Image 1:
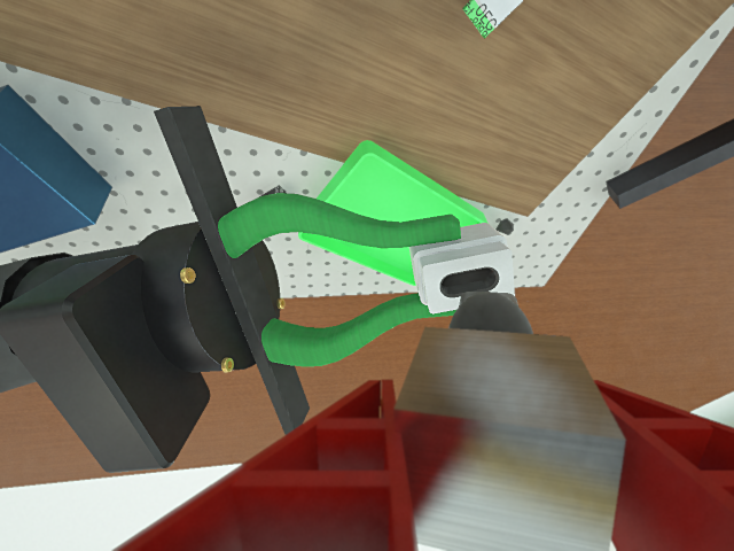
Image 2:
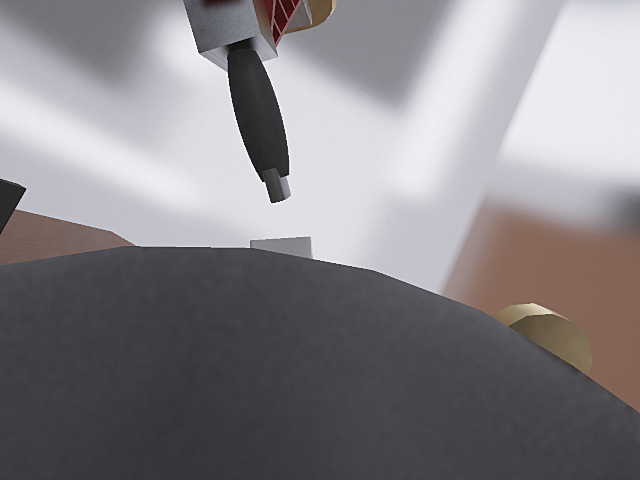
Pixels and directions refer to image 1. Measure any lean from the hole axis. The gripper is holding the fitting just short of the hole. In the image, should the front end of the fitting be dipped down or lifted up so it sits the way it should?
up
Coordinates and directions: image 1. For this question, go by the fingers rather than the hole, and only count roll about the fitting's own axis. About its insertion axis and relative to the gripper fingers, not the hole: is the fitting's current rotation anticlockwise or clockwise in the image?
anticlockwise
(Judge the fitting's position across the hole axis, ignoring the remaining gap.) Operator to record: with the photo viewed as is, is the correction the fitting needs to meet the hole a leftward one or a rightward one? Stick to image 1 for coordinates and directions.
Leftward
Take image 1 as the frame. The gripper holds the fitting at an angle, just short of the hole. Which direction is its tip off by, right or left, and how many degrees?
Right, 16.7 degrees
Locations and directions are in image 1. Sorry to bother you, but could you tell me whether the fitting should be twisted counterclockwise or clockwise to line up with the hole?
Counterclockwise
